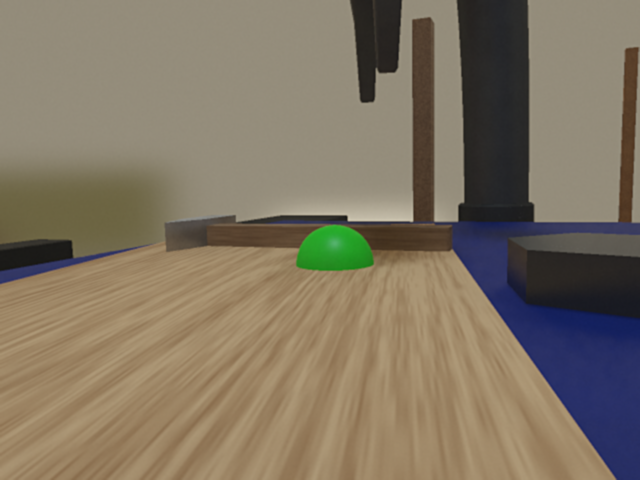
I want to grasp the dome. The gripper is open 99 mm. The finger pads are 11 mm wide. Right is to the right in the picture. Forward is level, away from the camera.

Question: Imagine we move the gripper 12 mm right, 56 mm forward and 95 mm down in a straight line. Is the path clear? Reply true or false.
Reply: true
